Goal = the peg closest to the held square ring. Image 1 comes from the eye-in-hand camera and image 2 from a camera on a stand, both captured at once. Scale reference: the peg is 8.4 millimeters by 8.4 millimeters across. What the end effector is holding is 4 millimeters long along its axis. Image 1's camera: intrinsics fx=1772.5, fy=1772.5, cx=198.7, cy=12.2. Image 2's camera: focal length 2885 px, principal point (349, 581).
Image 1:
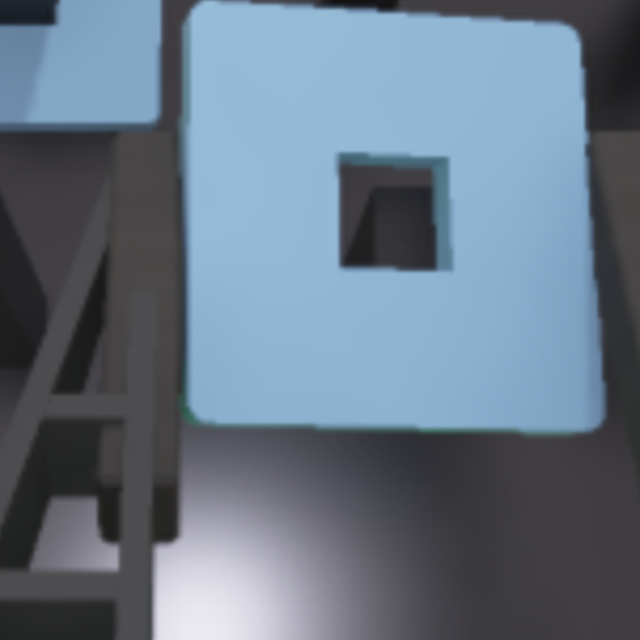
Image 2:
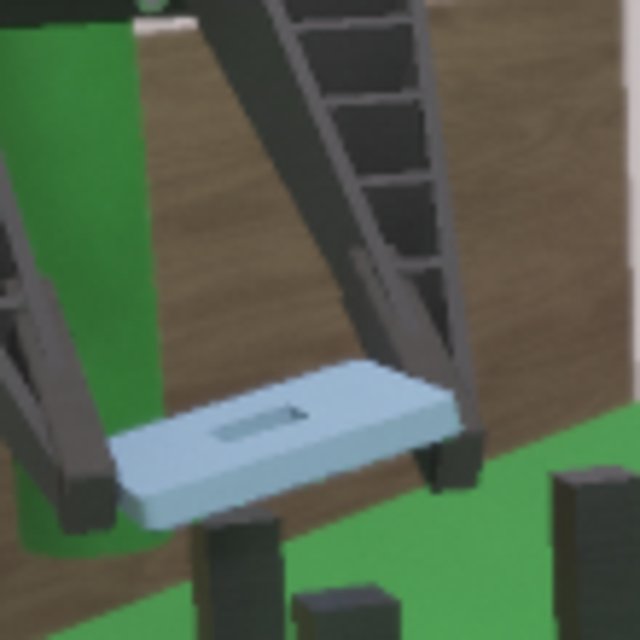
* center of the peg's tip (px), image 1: (422, 231)
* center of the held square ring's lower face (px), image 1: (380, 221)
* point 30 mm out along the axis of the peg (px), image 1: (471, 143)
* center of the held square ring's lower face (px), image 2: (267, 458)
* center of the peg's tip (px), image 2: (233, 515)
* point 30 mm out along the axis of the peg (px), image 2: (215, 239)
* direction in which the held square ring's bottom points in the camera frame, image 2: [0.25, 0.93, 0.26]
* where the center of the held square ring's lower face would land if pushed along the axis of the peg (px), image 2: (270, 510)
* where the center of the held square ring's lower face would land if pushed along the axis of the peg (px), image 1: (374, 235)

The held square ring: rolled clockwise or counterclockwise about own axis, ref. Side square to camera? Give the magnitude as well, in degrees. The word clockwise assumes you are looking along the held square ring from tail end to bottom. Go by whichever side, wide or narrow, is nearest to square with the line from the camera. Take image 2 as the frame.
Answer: 12° counterclockwise

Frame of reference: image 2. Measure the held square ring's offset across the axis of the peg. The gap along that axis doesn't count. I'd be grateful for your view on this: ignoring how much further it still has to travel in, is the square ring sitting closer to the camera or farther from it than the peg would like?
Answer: farther

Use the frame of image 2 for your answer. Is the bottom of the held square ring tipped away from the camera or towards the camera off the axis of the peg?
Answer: away

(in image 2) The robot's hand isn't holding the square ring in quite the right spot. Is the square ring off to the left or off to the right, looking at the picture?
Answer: It's off to the right.

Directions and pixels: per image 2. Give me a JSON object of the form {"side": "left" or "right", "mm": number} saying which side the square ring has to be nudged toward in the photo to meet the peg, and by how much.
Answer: {"side": "left", "mm": 4.0}

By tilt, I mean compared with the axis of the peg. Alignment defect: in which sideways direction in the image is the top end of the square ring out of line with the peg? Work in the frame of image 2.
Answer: Left
